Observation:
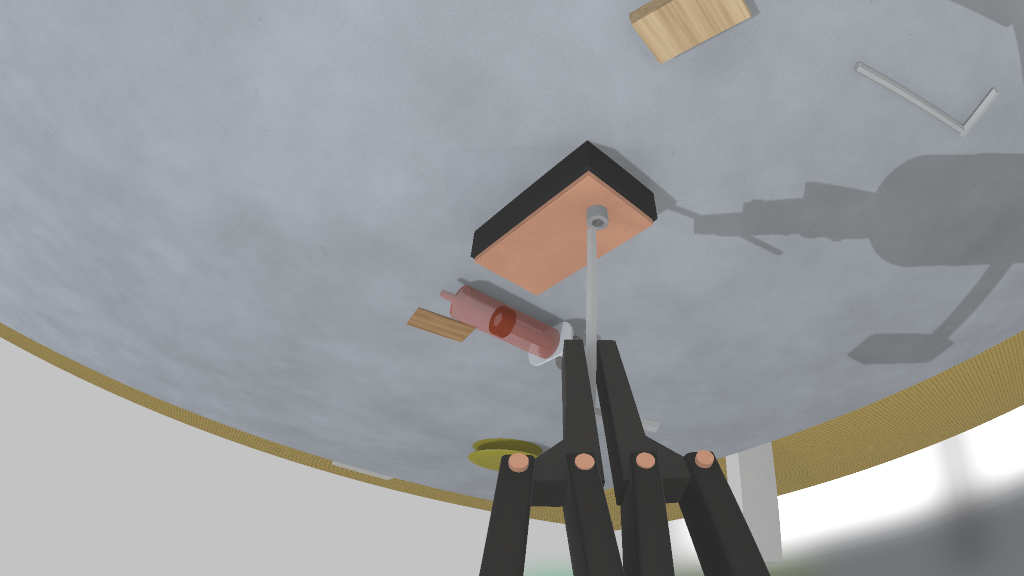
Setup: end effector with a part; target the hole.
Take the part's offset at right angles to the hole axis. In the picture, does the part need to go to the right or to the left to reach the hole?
It needs to go to the right.
